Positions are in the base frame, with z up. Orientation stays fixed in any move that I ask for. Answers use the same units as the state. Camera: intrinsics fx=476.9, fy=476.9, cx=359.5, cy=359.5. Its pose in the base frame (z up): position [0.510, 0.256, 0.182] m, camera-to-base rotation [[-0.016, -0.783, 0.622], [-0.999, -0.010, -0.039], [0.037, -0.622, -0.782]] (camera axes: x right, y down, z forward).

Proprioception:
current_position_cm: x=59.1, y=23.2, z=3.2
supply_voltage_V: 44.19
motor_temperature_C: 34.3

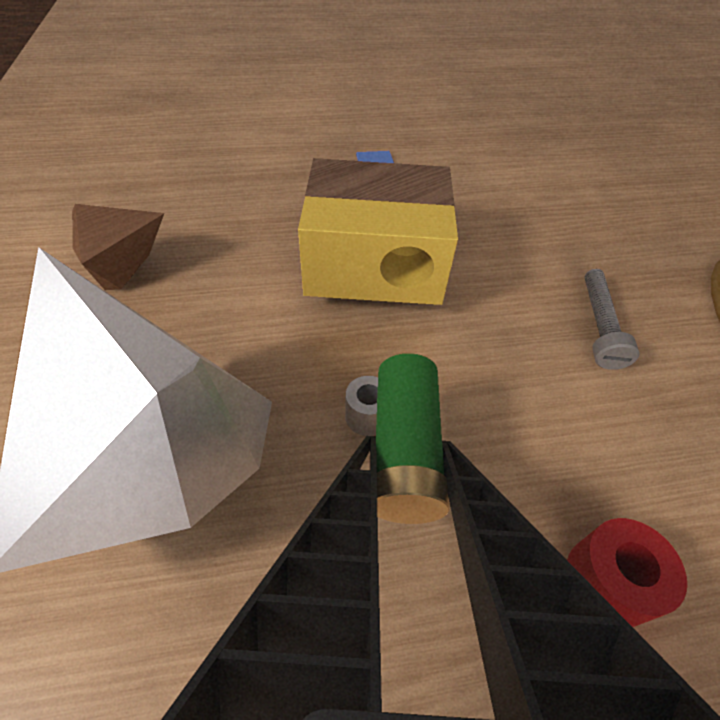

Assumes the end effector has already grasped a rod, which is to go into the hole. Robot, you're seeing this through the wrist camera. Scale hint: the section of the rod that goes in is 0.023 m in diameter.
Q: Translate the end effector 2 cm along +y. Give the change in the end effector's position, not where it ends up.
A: x=0.0, y=2.0, z=0.0
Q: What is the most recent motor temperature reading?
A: 34.3 C
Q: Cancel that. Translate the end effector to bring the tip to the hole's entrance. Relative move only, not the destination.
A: x=6.1, y=-0.4, z=0.0
